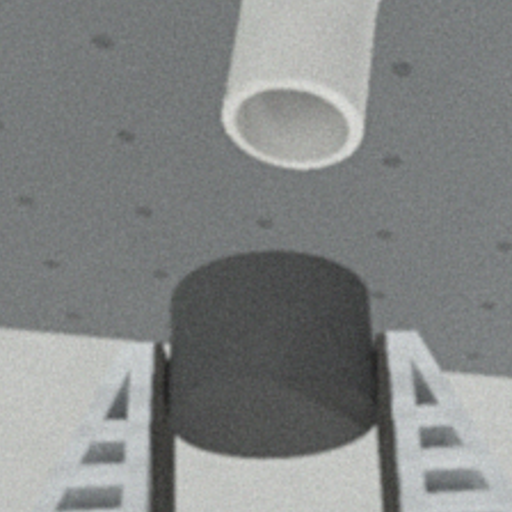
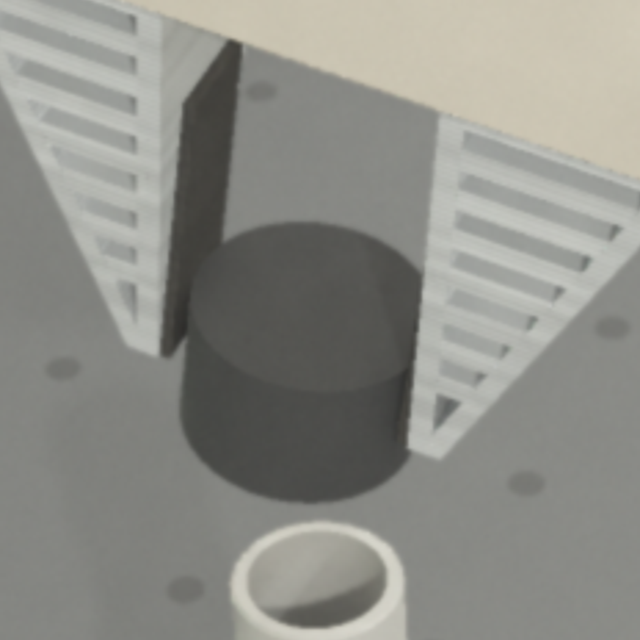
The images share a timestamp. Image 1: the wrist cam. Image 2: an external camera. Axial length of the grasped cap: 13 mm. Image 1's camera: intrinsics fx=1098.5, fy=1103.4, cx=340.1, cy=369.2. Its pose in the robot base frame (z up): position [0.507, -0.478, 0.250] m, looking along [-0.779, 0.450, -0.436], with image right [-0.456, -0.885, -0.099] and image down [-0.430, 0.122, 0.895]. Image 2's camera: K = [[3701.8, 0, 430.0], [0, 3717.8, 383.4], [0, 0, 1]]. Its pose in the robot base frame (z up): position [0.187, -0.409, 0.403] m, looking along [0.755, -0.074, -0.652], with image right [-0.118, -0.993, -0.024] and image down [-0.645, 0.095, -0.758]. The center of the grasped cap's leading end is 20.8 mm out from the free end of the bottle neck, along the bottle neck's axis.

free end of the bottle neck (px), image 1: (292, 127)
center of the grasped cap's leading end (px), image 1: (270, 301)
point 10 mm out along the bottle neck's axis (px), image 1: (281, 202)
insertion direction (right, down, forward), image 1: [0.10, -0.89, 0.44]
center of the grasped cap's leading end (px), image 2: (298, 418)
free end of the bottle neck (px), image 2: (317, 579)
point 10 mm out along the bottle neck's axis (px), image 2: (312, 496)
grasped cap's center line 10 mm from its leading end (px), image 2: (309, 334)
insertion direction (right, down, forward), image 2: [0.02, 0.76, 0.65]
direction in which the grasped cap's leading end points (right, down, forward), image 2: [-0.12, 0.71, 0.69]
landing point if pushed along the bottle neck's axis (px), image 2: (309, 595)
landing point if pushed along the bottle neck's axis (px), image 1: (294, 139)
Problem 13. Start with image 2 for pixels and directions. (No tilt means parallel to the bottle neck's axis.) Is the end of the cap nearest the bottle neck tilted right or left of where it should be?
left
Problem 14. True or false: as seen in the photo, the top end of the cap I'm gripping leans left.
False
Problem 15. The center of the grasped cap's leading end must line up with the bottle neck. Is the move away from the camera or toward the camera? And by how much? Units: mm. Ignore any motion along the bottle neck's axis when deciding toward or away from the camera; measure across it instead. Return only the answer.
2 mm away
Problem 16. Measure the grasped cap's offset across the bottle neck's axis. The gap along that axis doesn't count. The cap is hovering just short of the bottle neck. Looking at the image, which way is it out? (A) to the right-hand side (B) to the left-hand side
B
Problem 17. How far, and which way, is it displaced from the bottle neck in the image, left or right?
1 mm left
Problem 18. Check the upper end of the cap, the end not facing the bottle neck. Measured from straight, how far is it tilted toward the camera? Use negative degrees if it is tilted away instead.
4°
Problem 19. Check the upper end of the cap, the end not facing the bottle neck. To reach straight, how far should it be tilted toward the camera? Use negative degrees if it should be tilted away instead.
-4°
